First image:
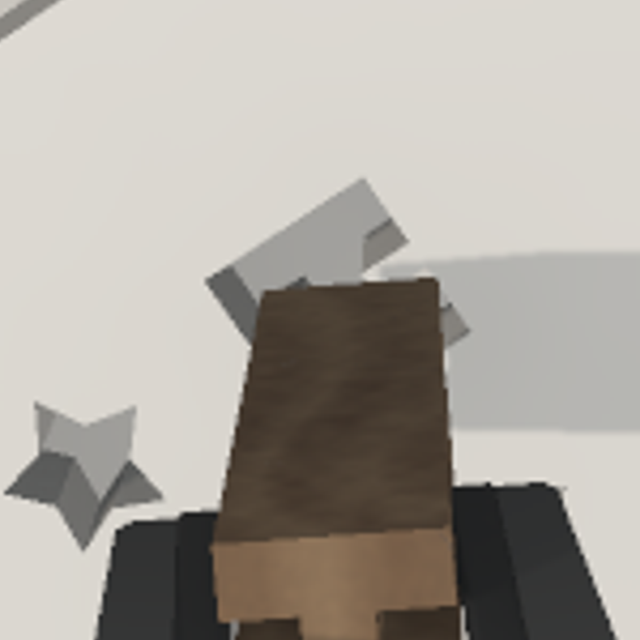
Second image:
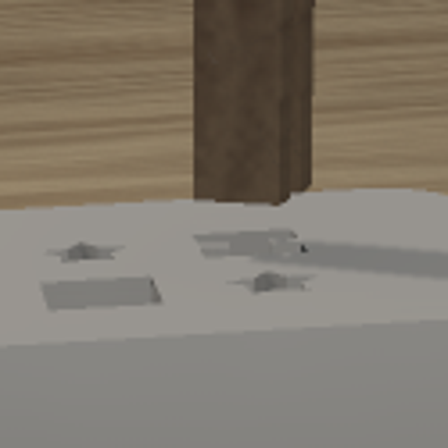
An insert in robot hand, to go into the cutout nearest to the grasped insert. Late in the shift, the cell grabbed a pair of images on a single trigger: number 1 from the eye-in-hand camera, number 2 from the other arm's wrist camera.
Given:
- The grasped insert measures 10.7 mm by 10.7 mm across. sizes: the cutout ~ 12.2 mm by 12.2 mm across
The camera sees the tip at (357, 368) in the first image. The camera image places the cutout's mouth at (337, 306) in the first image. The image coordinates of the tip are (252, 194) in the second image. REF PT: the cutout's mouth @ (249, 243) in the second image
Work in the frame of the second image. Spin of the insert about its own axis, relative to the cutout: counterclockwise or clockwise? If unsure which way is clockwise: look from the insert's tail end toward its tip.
Clockwise
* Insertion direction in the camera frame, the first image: [0.03, -0.18, 0.98]
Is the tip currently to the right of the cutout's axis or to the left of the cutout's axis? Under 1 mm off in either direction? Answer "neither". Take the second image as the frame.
neither
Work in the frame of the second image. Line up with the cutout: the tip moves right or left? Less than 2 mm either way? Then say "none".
none
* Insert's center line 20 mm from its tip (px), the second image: (254, 20)
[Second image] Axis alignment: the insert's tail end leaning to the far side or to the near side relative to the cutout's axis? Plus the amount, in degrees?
Far side, 1 degree
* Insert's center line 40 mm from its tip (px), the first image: (343, 610)
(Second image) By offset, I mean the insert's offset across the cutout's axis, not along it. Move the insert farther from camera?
Yes
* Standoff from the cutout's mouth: 6.4 mm
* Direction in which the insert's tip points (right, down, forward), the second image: [0.04, 0.91, 0.42]
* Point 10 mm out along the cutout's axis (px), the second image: (248, 159)
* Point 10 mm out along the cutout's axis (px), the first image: (332, 353)
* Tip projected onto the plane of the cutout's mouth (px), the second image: (252, 247)
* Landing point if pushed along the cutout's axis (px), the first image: (360, 337)
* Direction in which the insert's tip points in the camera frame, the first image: [0.03, -0.16, 0.99]
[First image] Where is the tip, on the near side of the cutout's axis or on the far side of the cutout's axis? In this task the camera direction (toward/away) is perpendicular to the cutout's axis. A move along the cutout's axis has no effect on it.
Far side
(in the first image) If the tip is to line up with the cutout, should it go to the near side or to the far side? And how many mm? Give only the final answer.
Near side, 1.9 mm
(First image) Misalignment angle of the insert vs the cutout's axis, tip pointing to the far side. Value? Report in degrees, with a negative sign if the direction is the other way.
1
